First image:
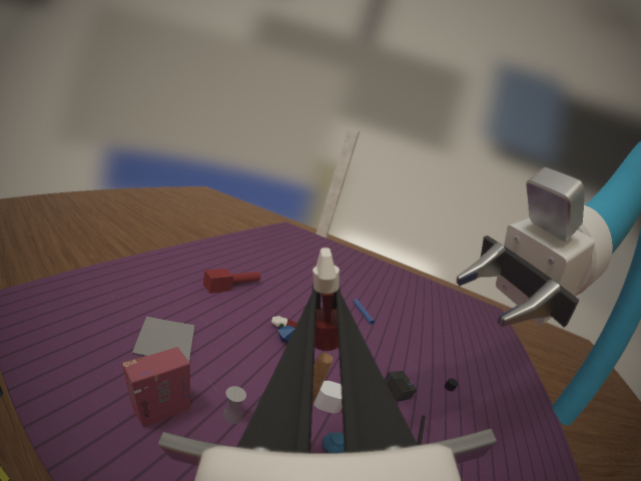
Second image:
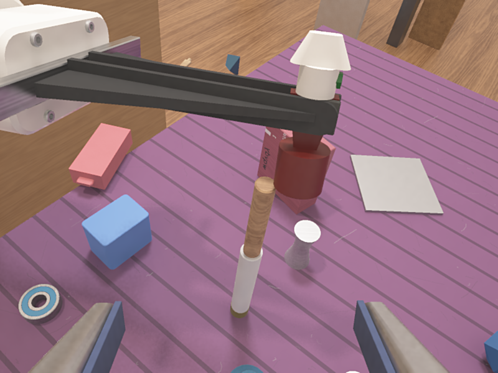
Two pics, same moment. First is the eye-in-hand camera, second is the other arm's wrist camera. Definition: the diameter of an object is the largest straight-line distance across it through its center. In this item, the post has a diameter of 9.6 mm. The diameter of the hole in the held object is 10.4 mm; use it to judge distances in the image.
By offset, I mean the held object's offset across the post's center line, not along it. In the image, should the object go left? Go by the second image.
Yes
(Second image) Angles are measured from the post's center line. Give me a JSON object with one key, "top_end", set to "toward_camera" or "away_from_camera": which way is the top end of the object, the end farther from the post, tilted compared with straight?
{"top_end": "away_from_camera"}
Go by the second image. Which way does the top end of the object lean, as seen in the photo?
Left
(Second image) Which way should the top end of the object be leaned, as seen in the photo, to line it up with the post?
Right
